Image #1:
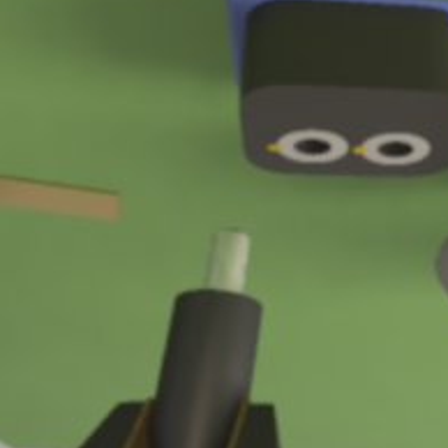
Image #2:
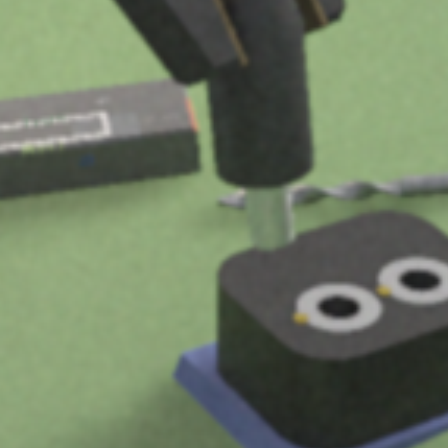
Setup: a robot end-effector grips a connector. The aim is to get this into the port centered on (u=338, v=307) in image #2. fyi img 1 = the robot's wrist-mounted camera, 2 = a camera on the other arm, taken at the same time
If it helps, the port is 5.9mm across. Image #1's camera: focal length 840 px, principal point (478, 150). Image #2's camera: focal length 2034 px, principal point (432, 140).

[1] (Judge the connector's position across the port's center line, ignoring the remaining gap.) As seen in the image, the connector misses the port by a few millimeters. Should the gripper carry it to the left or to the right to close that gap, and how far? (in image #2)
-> To the right, 9 mm
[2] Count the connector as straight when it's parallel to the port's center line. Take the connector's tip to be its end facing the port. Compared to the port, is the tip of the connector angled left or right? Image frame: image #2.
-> Right.
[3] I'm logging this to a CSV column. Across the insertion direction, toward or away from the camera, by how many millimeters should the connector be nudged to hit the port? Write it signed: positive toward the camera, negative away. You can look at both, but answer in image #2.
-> -8
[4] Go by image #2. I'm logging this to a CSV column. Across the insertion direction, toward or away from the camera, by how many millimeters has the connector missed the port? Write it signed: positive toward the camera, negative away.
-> 8
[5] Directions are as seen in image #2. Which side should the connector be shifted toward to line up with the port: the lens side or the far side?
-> the far side
